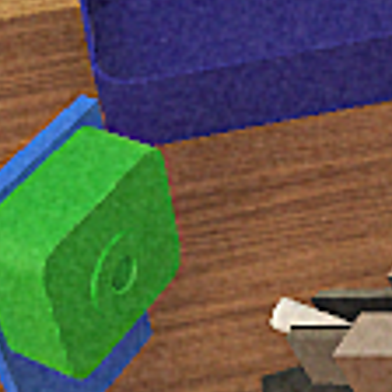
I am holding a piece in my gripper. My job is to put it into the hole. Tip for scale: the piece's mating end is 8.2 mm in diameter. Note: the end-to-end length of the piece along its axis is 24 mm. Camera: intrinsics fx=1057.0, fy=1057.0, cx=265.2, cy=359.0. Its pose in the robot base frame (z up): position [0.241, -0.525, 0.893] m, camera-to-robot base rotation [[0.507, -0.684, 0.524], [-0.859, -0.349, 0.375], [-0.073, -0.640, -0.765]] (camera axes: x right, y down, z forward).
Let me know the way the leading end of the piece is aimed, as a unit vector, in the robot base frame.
[0.00, 1.00, 0.00]
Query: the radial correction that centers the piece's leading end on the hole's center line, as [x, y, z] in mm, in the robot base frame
[-8.7, 0.0, 2.8]
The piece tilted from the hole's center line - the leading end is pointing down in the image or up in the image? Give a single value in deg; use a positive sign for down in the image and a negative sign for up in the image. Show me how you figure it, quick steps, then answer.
Leading end at (280, 313)
10 mm back along its center line: (314, 326)
If it were straight, that would be at (314, 326)
The difference has a component of 0.0 px up in the image
At about 4.02 px/mm, that's 0.0 / 4.02 = 0.0 mm
Its back end leans asin(0.0 / 10) = 0° that way
So: 0
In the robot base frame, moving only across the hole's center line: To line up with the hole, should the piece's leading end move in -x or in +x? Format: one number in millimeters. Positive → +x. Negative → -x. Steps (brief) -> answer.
Move down in the image ≈ 5.2 mm, along [-0.80, 0.00, -0.60]
Move away from the camera ≈ -7.4 mm, along [0.60, 0.00, -0.80]
x: 5.2 × -0.8 + -7.4 × 0.6 = -8.6 mm
So: -8.6
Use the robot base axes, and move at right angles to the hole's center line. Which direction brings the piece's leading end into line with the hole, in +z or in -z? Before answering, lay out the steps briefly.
Move down in the image ≈ 5.2 mm, along [-0.80, 0.00, -0.60]
Move away from the camera ≈ -7.4 mm, along [0.60, 0.00, -0.80]
z: 5.2 × -0.6 + -7.4 × -0.8 = 2.8 mm
So: +z
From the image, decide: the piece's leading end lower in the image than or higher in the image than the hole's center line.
higher
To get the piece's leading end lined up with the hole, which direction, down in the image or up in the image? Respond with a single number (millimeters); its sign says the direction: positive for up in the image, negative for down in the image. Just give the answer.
-5.2
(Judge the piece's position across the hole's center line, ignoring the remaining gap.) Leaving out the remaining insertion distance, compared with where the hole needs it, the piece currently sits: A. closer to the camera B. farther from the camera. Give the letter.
B
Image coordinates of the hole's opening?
(124, 274)
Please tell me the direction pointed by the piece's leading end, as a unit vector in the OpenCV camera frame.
[-0.86, -0.35, 0.37]
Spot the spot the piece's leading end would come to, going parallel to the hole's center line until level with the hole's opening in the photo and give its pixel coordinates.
(145, 261)
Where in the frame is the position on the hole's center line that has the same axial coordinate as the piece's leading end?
(261, 328)
